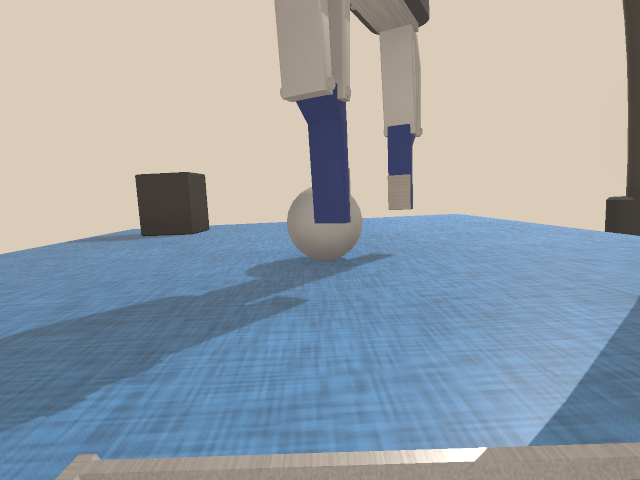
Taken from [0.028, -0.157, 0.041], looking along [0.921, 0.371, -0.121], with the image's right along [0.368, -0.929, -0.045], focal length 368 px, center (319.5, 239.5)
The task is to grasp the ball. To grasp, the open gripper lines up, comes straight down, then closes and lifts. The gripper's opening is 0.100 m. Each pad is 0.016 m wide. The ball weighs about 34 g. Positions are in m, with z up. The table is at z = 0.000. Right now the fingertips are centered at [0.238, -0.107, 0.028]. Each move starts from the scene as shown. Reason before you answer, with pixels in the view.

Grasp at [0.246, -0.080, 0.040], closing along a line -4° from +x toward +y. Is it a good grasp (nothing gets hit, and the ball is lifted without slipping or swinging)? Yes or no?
Open fingertips: [294, 197] and [360, 194]
Their height above the table: 0.040 m
Way in: clear.
The fingers overlap it by 0.007 m from their tips.
They meet a corner or a slope.
That's too steep for friction to hold.
Answer: No

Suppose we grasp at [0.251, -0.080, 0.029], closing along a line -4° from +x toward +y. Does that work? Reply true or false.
Open fingertips: [300, 218] and [362, 208]
Their height above the table: 0.029 m
Way in: clear.
The fingers overlap it by 0.018 m from their tips.
Width at the pads: 0.045 m
Once gripped, the pads press on it about 10° from head-on.
Weight: about 34 g
Center of mass: [324, 222], 0.006 m horizontally from the middle of where it's gripped
The pads can hold that.
Answer: true

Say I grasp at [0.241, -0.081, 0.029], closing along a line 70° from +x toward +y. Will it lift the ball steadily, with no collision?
Open fingertips: [279, 214] and [406, 215]
Their height above the table: 0.029 m
Way in: clear.
The fingers overlap it by 0.019 m from their tips.
Width at the pads: 0.045 m
Once gripped, the pads press on it about 10° from head-on.
Weight: about 34 g
Center of mass: [324, 222], 0.001 m horizontally from the middle of where it's gripped
The pads can hold that.
Answer: Yes
